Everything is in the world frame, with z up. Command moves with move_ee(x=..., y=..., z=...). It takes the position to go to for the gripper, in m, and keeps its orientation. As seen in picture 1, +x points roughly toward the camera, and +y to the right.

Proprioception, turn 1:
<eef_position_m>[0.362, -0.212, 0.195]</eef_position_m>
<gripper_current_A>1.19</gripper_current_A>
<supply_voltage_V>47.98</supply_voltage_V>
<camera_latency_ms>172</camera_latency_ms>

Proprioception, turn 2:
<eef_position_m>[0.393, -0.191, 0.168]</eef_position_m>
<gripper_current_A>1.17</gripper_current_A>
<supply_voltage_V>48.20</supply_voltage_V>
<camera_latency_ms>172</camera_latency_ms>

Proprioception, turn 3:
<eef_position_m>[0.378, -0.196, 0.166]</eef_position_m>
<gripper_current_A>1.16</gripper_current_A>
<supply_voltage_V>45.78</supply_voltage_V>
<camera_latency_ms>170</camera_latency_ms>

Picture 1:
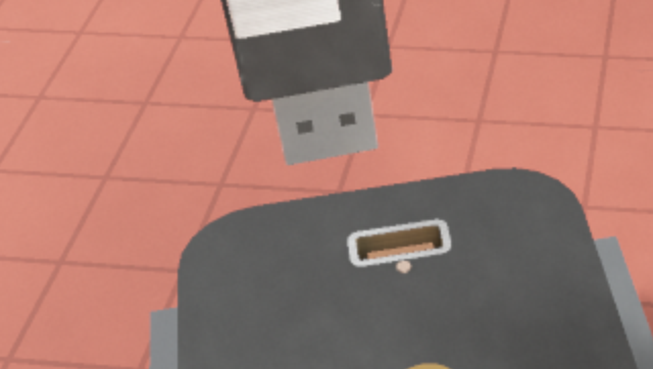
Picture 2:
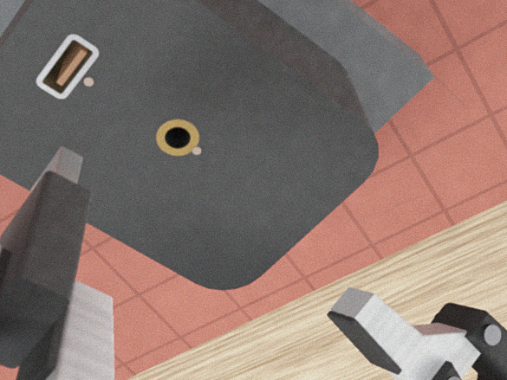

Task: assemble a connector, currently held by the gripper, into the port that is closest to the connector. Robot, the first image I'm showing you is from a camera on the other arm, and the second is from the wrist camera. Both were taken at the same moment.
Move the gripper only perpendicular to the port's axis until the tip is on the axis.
move_ee(x=0.371, y=-0.189, z=0.166)
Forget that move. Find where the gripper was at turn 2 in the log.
[0.393, -0.191, 0.168]
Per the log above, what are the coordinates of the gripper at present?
[0.378, -0.196, 0.166]
